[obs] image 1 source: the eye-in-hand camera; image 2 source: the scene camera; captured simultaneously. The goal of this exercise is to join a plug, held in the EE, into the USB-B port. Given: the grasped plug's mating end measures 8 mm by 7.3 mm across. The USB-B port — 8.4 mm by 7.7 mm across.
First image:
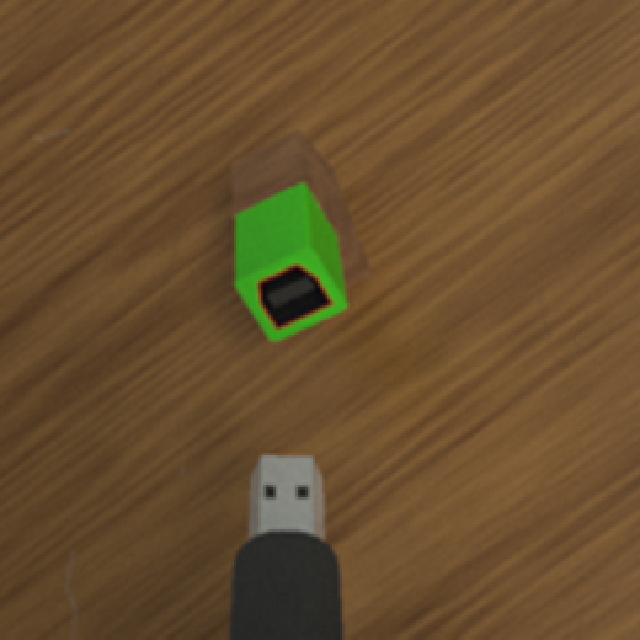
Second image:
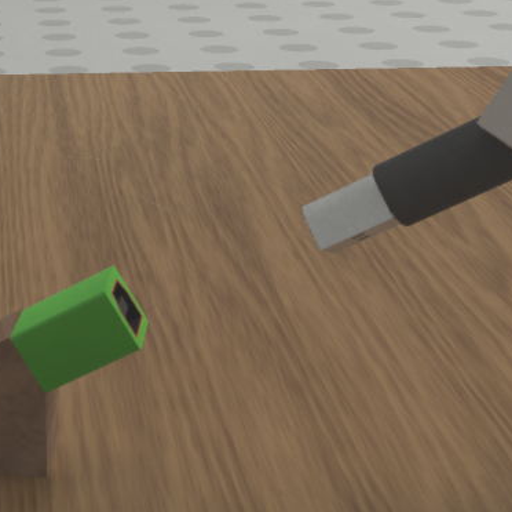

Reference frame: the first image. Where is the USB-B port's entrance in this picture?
(291, 295)
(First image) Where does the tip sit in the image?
(286, 480)
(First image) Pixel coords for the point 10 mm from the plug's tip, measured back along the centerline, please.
(286, 549)
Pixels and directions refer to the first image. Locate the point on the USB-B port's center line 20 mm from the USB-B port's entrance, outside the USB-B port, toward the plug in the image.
(298, 387)
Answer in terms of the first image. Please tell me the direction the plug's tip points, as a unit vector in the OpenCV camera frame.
[0.03, -0.39, 0.92]
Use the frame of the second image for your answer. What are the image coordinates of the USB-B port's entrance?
(126, 306)
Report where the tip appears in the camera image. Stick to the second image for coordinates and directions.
(315, 231)
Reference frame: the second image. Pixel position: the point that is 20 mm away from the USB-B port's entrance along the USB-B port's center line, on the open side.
(235, 254)
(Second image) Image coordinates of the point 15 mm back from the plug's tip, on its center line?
(407, 188)
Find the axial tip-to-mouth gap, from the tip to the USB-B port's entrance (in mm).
33.1
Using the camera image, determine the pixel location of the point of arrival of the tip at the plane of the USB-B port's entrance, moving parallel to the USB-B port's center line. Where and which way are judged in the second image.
(128, 319)
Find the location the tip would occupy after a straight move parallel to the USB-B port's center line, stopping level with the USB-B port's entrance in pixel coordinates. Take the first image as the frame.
(277, 310)
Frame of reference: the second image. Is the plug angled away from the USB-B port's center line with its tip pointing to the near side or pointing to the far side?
far side
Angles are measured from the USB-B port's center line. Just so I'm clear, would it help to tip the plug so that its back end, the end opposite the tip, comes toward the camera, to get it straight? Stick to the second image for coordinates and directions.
No
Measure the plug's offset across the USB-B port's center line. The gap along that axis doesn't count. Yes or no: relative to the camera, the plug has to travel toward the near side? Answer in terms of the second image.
No
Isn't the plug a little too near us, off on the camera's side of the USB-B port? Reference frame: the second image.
Yes
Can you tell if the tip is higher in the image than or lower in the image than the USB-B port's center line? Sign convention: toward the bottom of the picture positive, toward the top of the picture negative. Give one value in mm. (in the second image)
2.1
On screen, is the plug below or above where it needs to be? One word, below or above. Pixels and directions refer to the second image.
below
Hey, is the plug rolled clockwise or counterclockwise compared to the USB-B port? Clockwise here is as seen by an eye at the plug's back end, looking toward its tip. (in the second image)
clockwise
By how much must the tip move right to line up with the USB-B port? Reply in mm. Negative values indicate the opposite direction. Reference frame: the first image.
2.0
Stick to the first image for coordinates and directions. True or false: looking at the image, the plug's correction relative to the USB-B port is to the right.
True
